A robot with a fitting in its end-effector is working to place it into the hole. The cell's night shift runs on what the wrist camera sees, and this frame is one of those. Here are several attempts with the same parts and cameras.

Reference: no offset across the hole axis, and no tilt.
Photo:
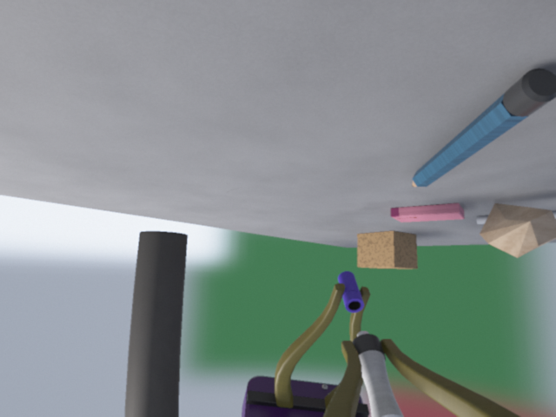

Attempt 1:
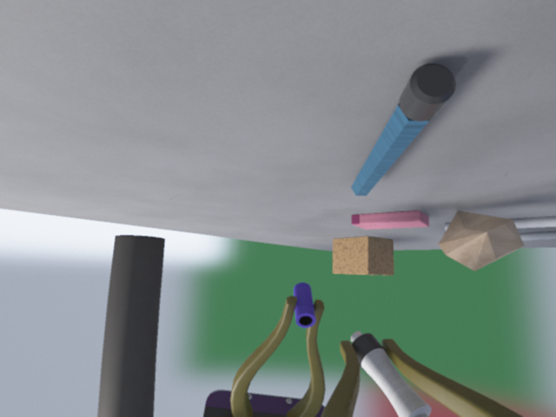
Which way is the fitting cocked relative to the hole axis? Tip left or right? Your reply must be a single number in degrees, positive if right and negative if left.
-20
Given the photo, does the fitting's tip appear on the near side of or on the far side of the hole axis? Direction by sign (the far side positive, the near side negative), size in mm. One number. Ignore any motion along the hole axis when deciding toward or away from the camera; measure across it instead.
8.1
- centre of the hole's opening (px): (305, 320)
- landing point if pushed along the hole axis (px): (352, 323)
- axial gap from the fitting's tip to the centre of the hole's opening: 9.6 mm

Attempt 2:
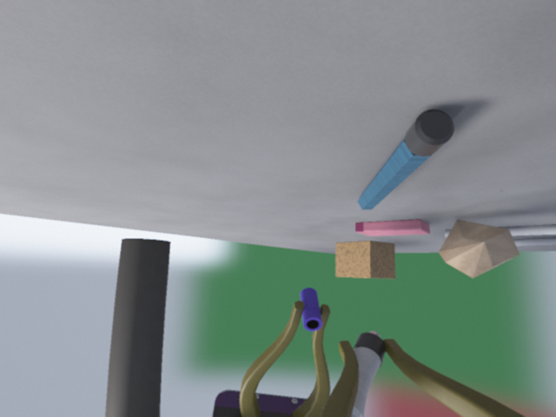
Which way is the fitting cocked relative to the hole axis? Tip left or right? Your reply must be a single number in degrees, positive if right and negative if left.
28
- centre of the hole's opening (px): (312, 324)
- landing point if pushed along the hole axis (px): (367, 314)
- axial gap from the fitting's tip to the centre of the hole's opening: 16.9 mm

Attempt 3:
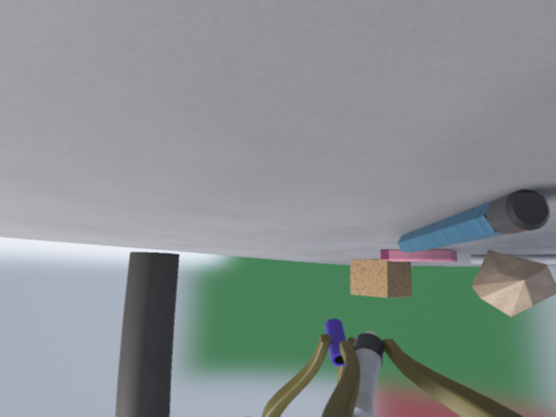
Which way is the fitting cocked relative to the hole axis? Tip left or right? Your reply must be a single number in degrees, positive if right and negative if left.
20
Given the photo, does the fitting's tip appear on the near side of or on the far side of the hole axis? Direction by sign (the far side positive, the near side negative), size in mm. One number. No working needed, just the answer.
-16.7
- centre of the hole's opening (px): (340, 359)
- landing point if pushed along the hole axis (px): (370, 333)
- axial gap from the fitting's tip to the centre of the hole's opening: 1.4 mm

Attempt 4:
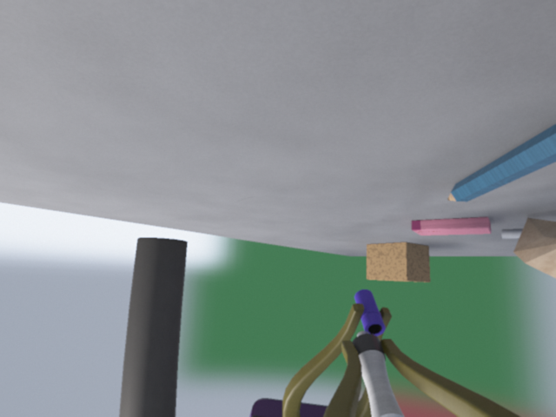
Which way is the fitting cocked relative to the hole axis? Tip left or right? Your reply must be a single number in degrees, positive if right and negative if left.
0
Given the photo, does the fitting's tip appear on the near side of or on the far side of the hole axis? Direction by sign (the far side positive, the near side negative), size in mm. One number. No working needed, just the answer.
0.1
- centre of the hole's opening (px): (375, 329)
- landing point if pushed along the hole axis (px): (362, 332)
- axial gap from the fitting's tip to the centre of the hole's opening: 2.0 mm

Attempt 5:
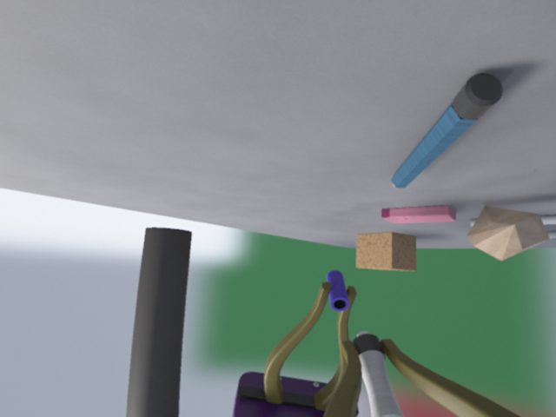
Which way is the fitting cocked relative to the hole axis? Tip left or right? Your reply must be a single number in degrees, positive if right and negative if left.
-2
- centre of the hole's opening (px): (339, 304)
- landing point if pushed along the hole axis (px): (355, 303)
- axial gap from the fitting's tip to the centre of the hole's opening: 25.8 mm

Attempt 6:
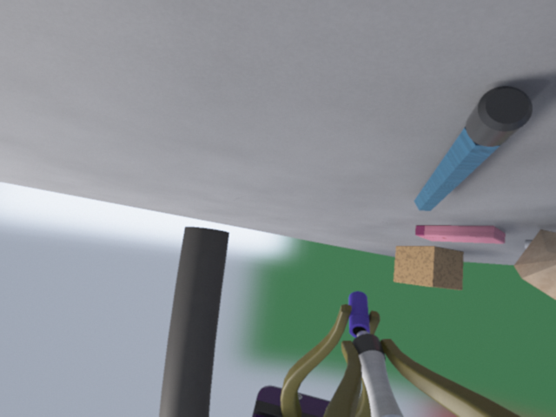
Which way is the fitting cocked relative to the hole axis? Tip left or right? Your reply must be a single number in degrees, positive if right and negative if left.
-11
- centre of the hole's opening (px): (359, 331)
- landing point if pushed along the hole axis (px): (362, 331)
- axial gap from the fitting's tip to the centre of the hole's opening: 2.7 mm
